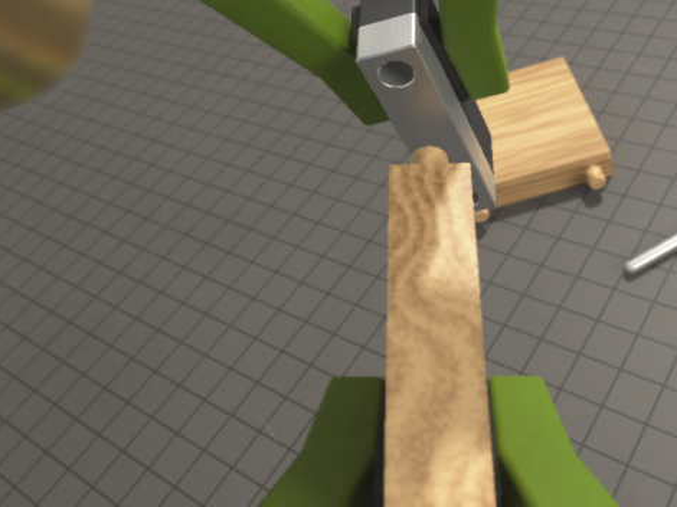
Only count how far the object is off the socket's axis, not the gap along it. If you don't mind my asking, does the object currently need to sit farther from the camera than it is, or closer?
farther

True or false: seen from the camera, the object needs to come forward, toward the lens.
False

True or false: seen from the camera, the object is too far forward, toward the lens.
True

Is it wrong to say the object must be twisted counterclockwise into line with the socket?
No

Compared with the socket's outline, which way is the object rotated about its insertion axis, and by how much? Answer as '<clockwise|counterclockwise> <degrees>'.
clockwise 19

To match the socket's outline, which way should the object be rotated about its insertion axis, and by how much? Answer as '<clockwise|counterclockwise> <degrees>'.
counterclockwise 19

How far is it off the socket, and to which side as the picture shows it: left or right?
1 mm to the left

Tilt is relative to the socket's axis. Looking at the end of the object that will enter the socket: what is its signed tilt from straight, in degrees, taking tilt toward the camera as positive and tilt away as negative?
-3°

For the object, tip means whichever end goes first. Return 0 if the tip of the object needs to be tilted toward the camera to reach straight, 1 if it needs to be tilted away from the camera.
0

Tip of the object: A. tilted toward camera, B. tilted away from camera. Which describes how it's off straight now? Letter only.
B
